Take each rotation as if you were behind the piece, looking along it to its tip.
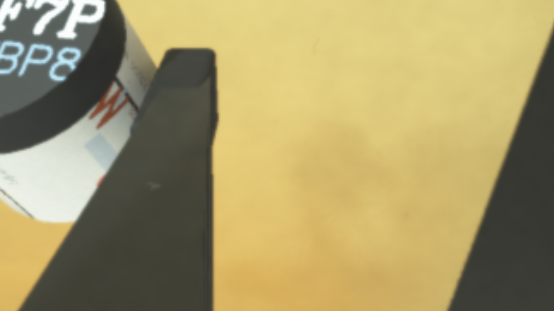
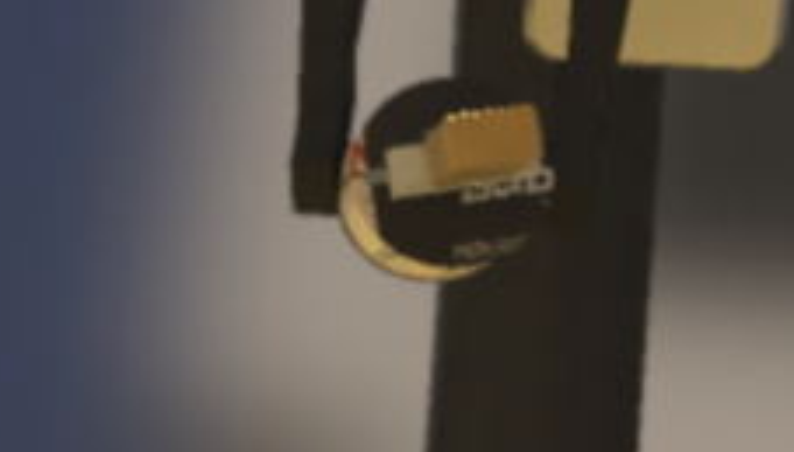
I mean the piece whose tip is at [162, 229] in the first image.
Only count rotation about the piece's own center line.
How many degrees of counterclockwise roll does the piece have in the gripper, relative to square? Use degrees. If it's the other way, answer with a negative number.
-13
